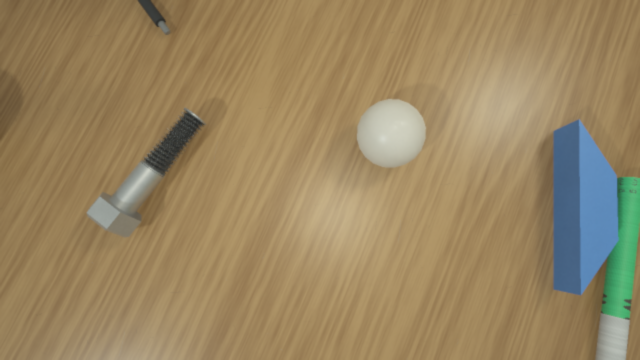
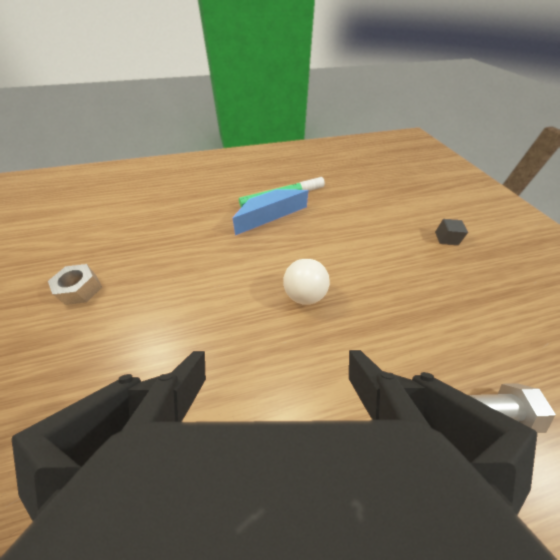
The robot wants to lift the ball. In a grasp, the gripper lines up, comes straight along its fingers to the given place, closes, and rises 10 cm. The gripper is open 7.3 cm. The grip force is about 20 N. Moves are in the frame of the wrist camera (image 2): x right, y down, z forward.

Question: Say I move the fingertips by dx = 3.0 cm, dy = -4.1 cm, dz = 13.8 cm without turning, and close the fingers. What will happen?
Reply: It's held firmly, and lifts cleanly.

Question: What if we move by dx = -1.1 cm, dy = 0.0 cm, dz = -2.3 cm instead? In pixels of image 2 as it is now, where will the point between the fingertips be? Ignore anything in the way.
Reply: [249, 383]

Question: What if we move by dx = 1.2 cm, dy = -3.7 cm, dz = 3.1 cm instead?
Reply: [296, 290]

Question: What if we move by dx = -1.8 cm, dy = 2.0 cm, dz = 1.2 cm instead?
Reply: [245, 394]

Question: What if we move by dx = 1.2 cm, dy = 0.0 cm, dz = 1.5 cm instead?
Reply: [298, 356]

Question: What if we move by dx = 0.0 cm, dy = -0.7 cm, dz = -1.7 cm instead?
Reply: [276, 361]

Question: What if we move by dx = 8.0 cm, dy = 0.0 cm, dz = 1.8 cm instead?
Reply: [414, 354]

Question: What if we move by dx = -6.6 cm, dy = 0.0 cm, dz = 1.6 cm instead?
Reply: [161, 356]

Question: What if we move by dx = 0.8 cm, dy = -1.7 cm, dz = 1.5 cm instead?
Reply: [290, 326]
